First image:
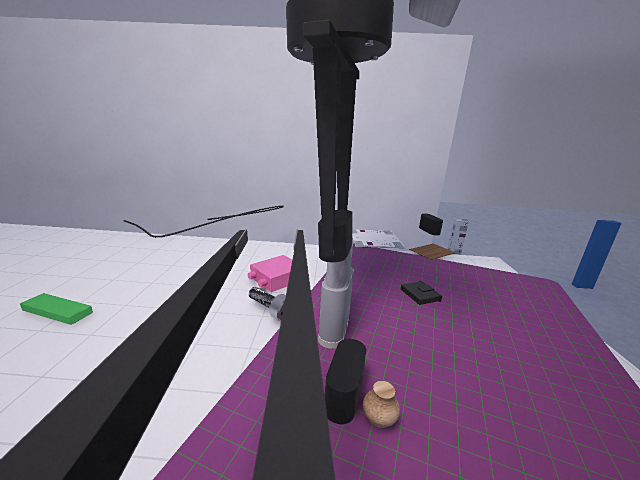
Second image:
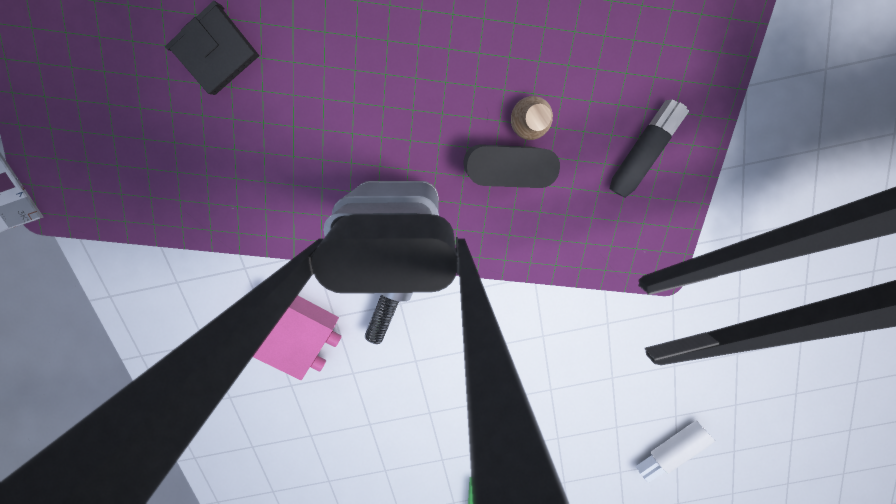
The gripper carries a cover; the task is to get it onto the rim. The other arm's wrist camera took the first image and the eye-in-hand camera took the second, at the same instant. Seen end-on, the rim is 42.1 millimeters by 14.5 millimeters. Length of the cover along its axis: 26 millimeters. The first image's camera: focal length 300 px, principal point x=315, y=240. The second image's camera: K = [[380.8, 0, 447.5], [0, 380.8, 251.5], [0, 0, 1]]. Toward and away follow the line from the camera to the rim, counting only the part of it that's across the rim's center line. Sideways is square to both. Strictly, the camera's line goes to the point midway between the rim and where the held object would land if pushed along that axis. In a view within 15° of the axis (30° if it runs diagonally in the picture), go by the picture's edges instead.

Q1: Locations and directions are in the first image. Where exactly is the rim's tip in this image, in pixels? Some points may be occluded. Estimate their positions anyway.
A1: x=340, y=250
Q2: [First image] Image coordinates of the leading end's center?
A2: x=336, y=250
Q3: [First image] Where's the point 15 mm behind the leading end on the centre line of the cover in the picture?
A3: x=336, y=231
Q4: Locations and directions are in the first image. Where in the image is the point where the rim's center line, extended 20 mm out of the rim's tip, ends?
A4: x=343, y=225
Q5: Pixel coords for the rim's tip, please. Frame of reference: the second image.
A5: x=378, y=231
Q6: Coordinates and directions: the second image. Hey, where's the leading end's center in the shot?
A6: x=393, y=238
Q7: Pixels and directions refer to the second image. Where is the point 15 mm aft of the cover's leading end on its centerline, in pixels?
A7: x=389, y=253
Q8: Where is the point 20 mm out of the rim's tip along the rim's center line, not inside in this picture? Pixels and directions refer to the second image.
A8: x=369, y=246
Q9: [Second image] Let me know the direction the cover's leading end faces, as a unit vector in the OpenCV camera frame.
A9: [-0.03, -0.39, 0.92]
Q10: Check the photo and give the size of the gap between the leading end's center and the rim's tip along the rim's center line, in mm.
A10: 2
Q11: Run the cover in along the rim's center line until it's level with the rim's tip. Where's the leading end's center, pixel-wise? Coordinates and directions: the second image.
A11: x=393, y=236
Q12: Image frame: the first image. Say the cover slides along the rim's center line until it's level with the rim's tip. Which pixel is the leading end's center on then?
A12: x=336, y=252
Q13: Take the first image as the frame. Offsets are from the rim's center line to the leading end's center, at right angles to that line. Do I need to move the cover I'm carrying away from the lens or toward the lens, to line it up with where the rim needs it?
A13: I need to move it away from the lens.
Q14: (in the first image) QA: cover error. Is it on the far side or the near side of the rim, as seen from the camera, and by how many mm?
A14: Near side, 6 mm
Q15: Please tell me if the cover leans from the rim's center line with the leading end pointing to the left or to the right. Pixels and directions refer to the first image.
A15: right
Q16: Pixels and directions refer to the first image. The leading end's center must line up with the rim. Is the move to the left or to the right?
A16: right
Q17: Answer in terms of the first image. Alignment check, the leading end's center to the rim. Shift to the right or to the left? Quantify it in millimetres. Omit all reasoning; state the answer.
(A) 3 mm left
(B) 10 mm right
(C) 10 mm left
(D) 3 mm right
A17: D
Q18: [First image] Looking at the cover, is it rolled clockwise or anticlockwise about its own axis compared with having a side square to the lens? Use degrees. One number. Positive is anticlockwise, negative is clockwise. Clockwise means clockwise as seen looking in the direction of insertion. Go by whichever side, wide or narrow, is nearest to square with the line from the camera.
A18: -12
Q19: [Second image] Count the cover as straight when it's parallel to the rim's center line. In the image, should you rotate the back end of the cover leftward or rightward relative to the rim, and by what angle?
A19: Leftward, 2°
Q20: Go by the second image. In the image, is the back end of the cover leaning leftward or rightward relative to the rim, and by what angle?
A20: Rightward, 2°
